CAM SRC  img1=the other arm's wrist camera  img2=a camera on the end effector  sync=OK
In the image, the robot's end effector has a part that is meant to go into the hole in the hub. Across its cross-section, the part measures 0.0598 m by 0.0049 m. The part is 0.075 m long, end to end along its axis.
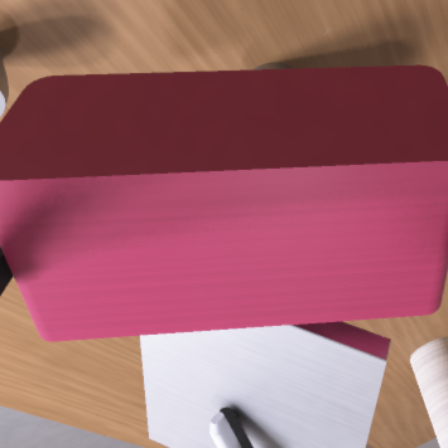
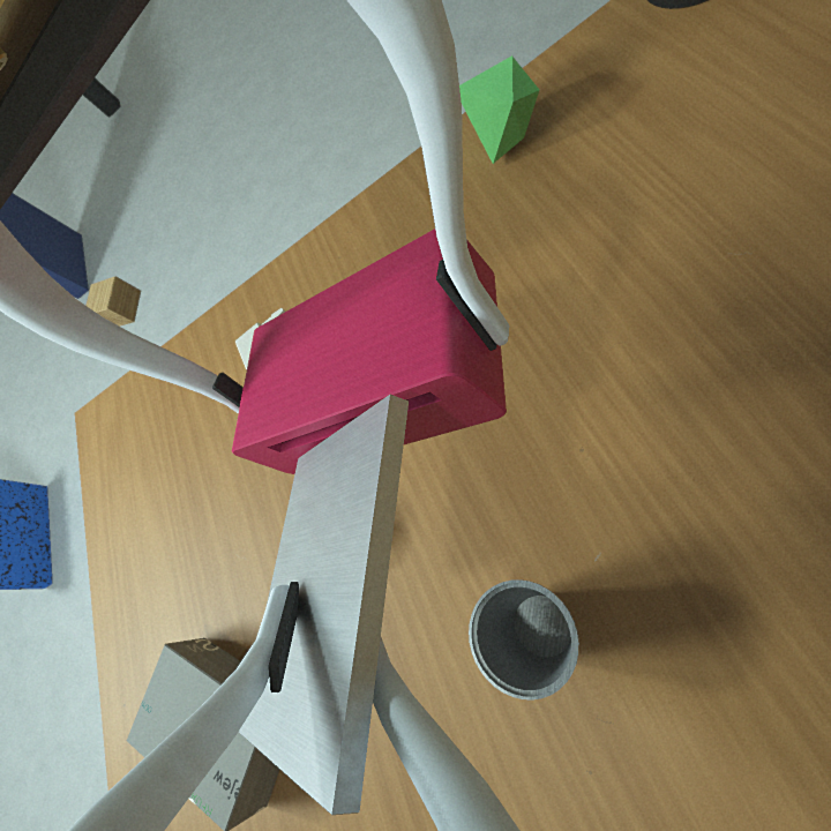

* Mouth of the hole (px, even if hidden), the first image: (257, 295)
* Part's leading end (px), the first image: (257, 301)
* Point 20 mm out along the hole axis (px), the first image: (262, 345)
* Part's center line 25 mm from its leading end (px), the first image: (253, 367)
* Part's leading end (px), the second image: (344, 434)
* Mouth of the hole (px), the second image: (345, 426)
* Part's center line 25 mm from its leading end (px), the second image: (327, 525)
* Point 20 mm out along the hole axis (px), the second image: (339, 497)
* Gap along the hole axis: 2.3 mm
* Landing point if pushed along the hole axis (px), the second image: (344, 426)
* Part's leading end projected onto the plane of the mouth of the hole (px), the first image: (257, 295)
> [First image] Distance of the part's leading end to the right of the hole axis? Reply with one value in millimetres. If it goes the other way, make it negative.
-0.1
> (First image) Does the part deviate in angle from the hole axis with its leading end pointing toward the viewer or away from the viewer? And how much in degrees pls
2° away
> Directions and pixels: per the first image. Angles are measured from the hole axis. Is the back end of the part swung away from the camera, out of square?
No
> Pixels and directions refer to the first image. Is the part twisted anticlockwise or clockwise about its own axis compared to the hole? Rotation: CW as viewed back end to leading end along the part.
Anticlockwise
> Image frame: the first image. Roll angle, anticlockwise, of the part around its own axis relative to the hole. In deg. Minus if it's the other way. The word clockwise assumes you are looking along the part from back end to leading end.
21
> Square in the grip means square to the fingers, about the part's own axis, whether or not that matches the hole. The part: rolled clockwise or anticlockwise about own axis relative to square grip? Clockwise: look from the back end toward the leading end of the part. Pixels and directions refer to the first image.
Clockwise
